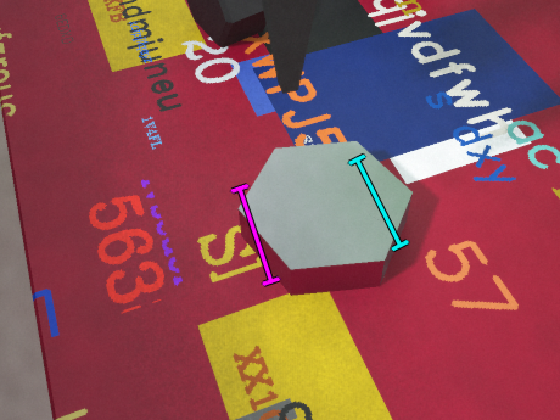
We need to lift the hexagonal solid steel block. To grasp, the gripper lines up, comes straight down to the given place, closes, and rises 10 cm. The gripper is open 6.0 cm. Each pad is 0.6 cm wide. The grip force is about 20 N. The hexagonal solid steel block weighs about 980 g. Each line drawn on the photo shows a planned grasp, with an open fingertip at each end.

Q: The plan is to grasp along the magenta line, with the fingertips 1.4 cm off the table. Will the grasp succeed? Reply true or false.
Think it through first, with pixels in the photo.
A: Open fingertips: (239, 188) and (271, 281)
Way in: clear.
The fingers overlap it by 1.0 cm from their tips.
They meet a corner or a slope.
That's too steep for friction to hold.
Answer: false
